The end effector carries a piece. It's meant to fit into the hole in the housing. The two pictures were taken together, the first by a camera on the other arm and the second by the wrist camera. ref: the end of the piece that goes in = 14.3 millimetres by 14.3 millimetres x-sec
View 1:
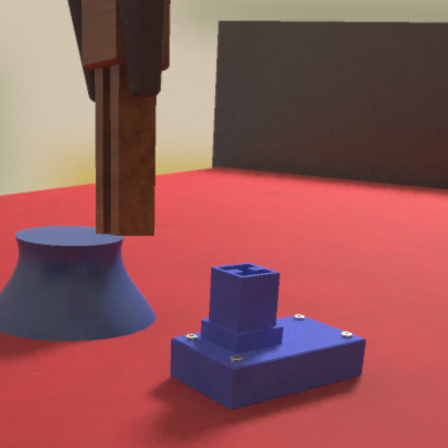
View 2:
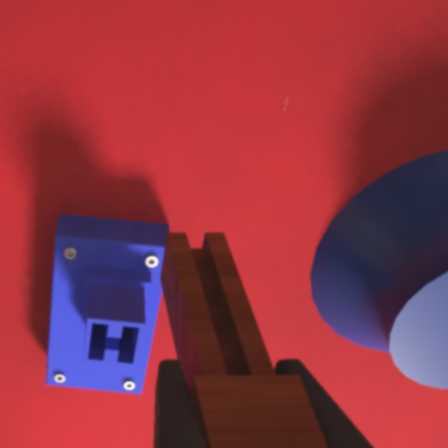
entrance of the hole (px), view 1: (245, 269)
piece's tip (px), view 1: (125, 234)
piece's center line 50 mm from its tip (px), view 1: (125, 76)
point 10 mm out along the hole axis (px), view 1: (247, 242)
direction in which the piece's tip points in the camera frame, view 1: [-0.04, 0.97, 0.25]
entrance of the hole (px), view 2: (113, 343)
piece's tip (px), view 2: (190, 256)
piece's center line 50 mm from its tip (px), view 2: (232, 399)
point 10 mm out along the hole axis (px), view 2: (112, 364)
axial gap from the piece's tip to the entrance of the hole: 12.8 mm
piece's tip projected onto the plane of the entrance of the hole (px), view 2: (187, 231)
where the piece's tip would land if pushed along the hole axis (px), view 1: (125, 271)
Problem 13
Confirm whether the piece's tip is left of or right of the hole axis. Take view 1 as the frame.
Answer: left
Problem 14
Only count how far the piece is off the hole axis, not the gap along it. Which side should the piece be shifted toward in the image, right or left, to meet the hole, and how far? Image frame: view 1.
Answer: Right, 42.6 mm
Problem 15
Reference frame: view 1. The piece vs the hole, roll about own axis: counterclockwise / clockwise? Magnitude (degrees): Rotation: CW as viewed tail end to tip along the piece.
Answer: counterclockwise, 2 deg
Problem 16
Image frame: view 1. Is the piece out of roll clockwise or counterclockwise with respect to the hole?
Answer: counterclockwise
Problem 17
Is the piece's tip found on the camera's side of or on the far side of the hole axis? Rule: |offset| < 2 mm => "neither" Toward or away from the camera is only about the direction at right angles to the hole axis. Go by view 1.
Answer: camera's side
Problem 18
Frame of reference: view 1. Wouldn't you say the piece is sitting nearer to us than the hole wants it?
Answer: Yes
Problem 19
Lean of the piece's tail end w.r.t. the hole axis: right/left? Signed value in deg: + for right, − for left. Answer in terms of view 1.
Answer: -1
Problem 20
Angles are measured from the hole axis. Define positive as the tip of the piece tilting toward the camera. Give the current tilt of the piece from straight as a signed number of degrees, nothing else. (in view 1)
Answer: 8
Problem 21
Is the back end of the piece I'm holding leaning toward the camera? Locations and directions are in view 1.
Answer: No.
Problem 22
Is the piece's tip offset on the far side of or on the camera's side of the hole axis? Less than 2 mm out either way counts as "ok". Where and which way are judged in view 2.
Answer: camera's side
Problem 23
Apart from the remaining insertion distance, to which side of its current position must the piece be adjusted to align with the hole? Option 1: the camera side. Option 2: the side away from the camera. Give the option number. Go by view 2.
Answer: 2
